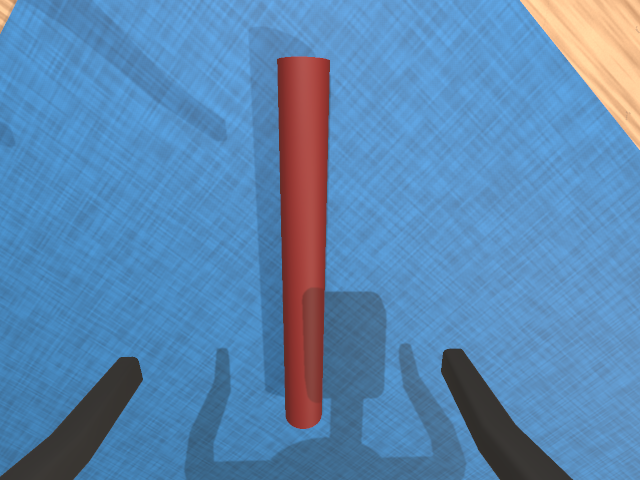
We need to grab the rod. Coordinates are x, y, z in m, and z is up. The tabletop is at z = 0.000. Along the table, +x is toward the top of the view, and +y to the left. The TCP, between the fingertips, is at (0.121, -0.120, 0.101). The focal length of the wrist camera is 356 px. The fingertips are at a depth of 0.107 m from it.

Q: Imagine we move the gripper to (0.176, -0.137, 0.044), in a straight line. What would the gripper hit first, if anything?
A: Nothing

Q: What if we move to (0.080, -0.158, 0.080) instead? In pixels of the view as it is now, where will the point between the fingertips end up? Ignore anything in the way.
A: (393, 412)

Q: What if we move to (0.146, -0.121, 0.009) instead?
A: (304, 206)
